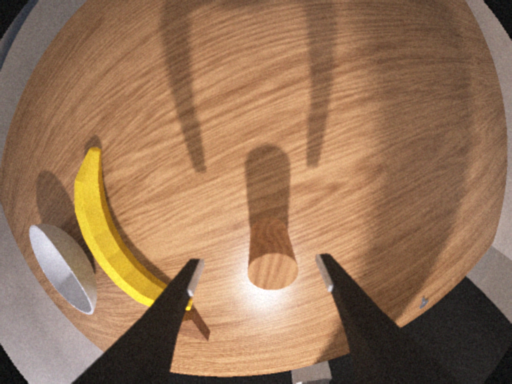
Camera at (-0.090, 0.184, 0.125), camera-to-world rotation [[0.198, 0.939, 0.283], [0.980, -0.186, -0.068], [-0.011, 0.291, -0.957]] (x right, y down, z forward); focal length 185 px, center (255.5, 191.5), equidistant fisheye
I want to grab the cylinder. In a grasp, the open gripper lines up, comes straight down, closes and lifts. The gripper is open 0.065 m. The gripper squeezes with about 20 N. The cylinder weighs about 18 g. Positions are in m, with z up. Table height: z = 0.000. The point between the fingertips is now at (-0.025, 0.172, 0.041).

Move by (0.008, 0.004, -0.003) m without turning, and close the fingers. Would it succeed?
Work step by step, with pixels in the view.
Open fingertips: (215, 267) and (320, 262)
Their height above the table: 0.038 m
Way in: clear.
The fingers overlap it by 0.008 m from their tips.
Width at the pads: 0.028 m
Once gripped, the pads press on it head-on.
Weight: about 18 g
Center of mass: (270, 251), 0.001 m horizontally from the middle of where it's gripped
The pads can hold that.
Answer: Yes
